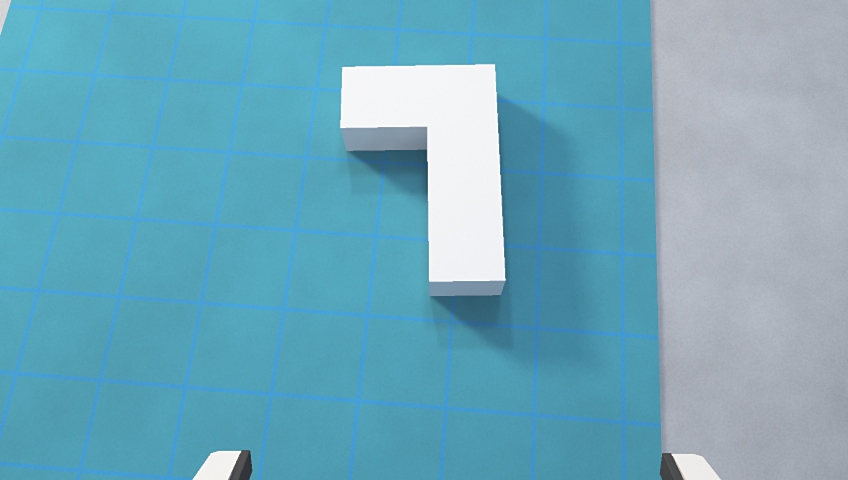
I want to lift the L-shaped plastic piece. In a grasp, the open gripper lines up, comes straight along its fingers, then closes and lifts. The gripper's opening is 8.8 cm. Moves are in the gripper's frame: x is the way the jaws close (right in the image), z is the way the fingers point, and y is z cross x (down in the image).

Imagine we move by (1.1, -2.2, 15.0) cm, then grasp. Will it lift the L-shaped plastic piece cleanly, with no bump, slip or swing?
No.

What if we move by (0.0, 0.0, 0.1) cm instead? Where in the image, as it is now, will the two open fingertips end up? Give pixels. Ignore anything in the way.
(252, 457) and (659, 460)

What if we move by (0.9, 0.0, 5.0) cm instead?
(325, 347) and (641, 348)
